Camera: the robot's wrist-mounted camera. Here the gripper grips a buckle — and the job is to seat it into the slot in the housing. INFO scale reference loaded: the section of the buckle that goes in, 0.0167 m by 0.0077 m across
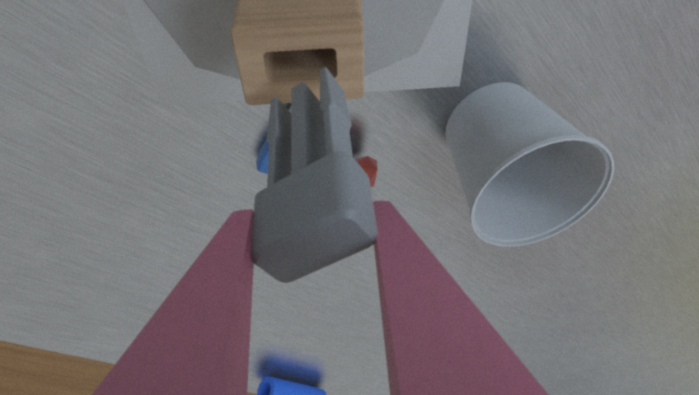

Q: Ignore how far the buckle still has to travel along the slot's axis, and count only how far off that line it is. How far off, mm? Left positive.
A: -1.4 mm

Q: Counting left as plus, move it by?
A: 1.4 mm

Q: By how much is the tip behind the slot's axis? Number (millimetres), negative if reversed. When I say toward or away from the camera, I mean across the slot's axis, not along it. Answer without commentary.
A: 2.0

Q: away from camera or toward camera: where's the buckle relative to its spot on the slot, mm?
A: away from camera, 2.0 mm

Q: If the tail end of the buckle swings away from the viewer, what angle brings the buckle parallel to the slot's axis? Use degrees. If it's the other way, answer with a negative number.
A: -1

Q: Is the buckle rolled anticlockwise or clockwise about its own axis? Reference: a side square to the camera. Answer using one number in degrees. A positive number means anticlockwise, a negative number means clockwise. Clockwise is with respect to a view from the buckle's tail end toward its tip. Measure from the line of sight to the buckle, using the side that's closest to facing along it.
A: 33

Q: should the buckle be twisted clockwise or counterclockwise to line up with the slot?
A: clockwise

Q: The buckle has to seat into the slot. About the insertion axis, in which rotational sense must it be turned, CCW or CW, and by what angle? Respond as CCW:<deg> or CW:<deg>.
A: CW:30

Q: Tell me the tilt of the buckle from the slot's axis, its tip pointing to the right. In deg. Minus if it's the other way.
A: -1

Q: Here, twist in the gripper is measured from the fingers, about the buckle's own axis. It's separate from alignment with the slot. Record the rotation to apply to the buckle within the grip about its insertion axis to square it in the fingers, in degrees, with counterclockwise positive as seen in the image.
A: -30°

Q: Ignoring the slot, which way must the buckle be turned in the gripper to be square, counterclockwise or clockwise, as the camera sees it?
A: It must be turned clockwise in the gripper.

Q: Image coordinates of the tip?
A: (307, 95)

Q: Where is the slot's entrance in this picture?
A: (301, 65)

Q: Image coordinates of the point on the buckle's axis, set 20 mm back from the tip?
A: (309, 153)

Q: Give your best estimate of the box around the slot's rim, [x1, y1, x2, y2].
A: [262, 47, 337, 82]

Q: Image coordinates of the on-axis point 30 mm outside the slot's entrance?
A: (300, 145)

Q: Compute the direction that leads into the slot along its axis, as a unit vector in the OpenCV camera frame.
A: [-0.06, -0.71, 0.70]

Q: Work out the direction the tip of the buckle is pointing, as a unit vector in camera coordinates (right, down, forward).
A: [-0.08, -0.72, 0.69]

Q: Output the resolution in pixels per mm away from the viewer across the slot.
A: 3.8

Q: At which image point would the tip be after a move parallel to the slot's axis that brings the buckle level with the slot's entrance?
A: (307, 73)

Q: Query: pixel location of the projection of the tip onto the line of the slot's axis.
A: (300, 88)
